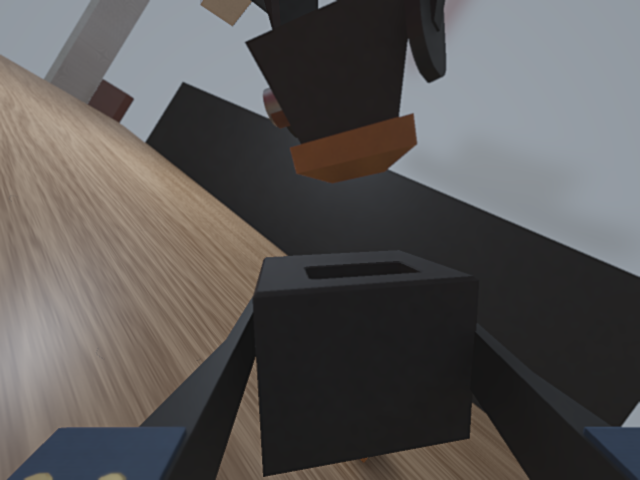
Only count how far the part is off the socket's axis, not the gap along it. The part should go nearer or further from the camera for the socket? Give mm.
Further, 2.5 mm.
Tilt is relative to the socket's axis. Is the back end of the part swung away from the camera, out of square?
No
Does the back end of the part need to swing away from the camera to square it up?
Yes
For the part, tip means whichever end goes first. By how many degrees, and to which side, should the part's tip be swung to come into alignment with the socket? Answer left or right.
11 degrees, left
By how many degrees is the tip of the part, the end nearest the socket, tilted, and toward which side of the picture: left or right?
11° to the right
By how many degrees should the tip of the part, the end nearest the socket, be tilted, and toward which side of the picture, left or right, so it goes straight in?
11° to the left
